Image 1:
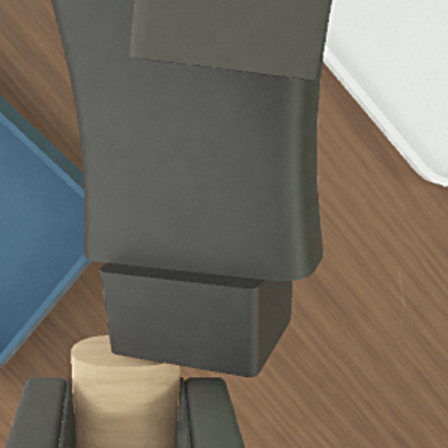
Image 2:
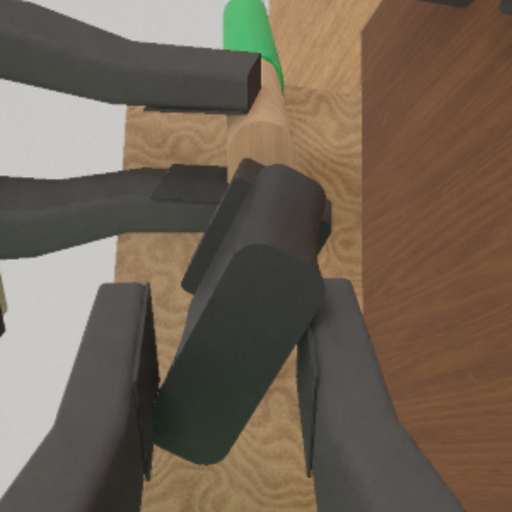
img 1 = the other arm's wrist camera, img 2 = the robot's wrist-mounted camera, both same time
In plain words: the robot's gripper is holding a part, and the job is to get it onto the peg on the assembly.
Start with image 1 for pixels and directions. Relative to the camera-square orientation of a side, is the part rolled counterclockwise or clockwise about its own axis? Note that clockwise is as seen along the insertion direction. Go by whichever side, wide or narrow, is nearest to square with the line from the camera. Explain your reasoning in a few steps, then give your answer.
Across its leading end, its midline runs from [135, 326] to [275, 347]
Square to the camera, that would run from [127, 340] to [278, 331]
So it's rolled about 23° clockwise
Answer: Clockwise
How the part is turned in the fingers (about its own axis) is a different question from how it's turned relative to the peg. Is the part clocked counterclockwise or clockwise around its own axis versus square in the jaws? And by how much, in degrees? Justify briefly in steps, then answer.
Across its leading end, its midline runs from [135, 326] to [275, 347]
Square in the fingers, that would run from [127, 342] to [277, 329]
So it's rolled about 27° clockwise
Answer: 27° clockwise
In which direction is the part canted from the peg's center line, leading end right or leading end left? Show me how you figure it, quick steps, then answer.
Leading end at [202, 336]
30 mm back along its center line: [194, 165]
If it were straight, that would be at [210, 159]
The difference has a component of 17.2 px left
At about 6.41 px/mm, that's 17.2 / 6.41 = 2.7 mm
Its back end leans asin(2.7 / 30) = 5° that way, so its leading end points right
Answer: Right
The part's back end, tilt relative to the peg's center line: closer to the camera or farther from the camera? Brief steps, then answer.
If it were straight, the part would be seen about 68° from end-on
It's seen about 61° from end-on
Its back end leans 68 - 61 = 7° closer to the camera, so its leading end points farther from the camera
Answer: Closer
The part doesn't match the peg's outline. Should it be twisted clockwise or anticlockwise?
anticlockwise
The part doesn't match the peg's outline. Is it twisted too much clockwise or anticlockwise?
clockwise
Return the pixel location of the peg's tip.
[125, 350]
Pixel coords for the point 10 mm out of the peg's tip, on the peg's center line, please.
[125, 297]
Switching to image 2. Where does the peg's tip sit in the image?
[261, 166]
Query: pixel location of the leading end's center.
[260, 231]
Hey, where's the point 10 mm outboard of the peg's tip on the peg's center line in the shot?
[263, 184]
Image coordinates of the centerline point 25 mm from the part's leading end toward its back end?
[249, 276]
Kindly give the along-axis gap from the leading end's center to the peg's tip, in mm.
2.8
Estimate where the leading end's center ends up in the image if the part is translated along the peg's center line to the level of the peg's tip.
[260, 225]
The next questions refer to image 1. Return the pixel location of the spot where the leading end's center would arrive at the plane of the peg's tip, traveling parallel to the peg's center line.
[201, 350]
